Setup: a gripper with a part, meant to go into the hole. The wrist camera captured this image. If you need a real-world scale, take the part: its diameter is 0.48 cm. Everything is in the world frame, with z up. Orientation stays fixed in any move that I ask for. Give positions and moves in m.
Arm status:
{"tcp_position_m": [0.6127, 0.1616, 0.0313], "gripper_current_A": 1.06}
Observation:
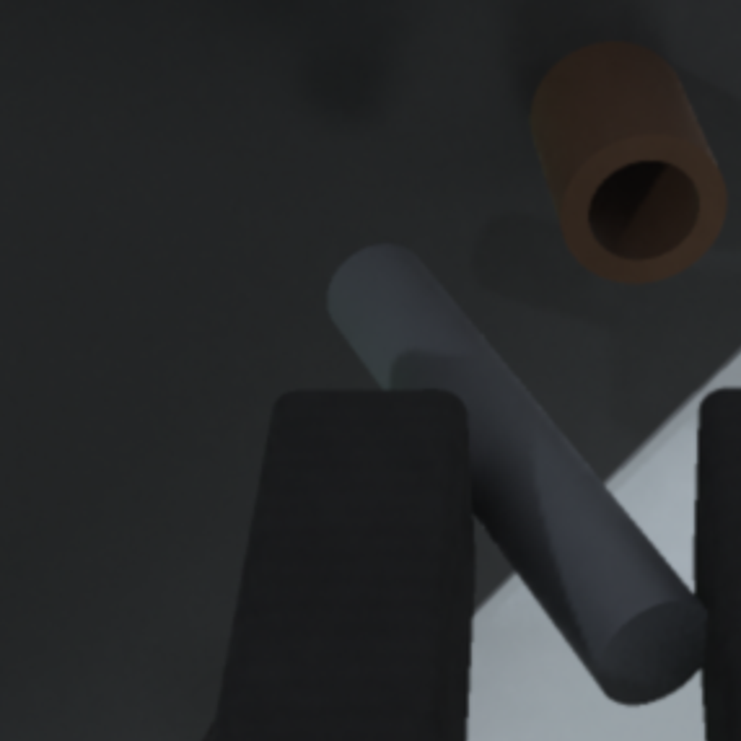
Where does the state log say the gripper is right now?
[0.6127, 0.1616, 0.0313]
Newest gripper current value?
1.06 A
